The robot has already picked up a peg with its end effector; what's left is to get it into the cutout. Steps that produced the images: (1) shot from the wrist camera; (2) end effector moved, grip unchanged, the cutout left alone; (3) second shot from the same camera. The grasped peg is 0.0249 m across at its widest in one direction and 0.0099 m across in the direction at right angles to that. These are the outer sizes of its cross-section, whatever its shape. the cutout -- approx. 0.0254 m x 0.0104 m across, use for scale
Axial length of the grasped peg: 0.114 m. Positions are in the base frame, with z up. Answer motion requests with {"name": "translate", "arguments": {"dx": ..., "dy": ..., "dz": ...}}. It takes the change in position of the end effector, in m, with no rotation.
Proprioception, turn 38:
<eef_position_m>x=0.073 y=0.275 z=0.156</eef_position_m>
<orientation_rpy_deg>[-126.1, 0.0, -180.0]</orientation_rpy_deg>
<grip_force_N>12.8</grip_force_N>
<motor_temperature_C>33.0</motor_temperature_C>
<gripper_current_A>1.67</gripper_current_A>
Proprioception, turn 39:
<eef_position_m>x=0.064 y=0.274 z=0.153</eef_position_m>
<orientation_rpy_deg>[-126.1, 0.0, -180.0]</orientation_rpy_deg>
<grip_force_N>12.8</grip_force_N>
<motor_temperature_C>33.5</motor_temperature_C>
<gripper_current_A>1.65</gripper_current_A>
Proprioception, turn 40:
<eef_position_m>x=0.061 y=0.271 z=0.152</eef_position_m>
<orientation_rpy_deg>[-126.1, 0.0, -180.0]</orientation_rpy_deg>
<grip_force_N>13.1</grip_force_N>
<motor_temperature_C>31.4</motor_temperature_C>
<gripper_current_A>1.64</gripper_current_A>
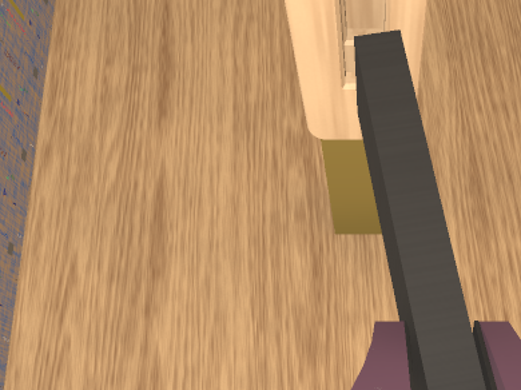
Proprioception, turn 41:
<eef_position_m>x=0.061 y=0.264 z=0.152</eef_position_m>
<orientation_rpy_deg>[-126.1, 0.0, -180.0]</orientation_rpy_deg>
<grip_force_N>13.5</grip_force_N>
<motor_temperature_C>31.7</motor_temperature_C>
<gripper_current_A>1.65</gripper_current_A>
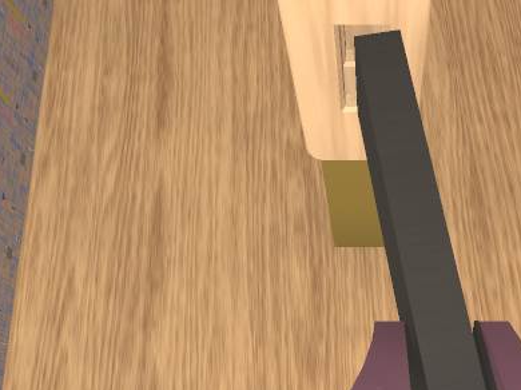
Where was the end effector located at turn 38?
x=0.073 y=0.275 z=0.156

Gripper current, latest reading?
1.65 A
